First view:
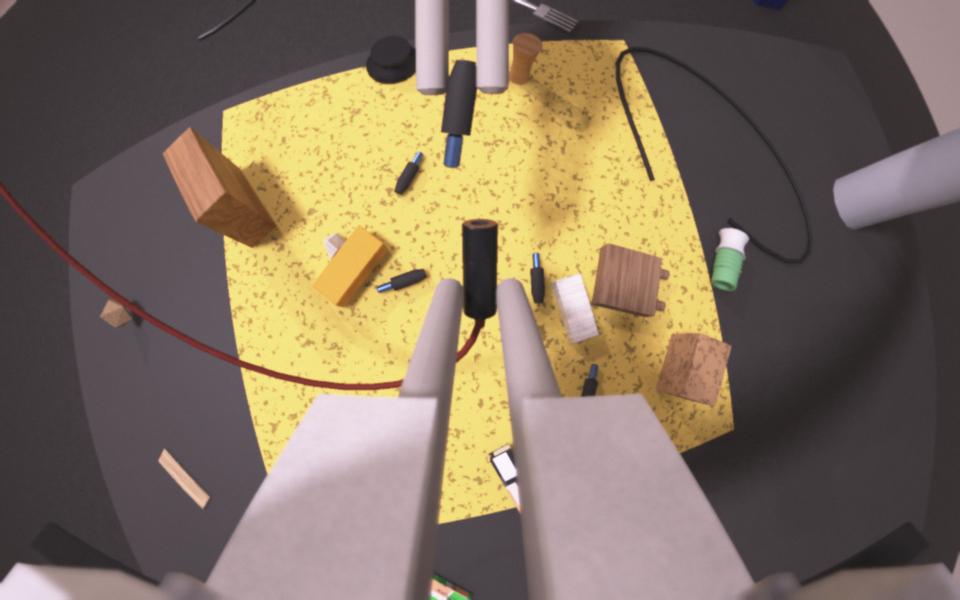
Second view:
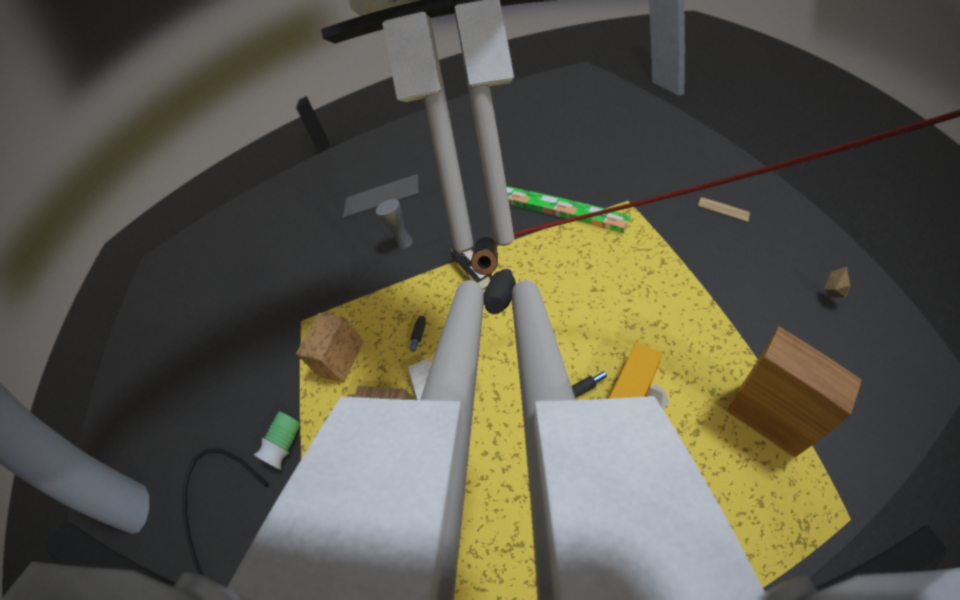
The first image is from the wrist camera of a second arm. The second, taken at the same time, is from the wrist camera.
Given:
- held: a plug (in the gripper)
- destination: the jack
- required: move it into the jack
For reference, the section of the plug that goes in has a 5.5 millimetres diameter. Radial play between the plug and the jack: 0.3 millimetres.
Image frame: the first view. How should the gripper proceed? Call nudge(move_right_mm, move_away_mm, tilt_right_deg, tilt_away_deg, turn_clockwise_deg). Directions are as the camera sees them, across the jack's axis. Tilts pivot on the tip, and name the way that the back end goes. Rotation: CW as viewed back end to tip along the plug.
nudge(9.1, -2.5, -8, -1, 0)
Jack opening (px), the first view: (479, 223)
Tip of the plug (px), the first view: (451, 167)
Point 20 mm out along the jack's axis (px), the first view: (479, 162)
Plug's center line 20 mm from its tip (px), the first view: (459, 106)
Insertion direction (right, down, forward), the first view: [0.00, 0.89, 0.45]
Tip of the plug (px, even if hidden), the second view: (506, 274)
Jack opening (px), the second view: (484, 262)
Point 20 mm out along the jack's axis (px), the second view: (482, 273)
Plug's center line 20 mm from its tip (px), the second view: (500, 290)
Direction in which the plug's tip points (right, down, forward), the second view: [0.18, -0.35, 0.92]
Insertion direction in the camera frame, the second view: [0.04, -0.32, 0.95]
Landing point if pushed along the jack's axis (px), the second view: (505, 263)
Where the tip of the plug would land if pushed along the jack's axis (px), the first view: (452, 221)
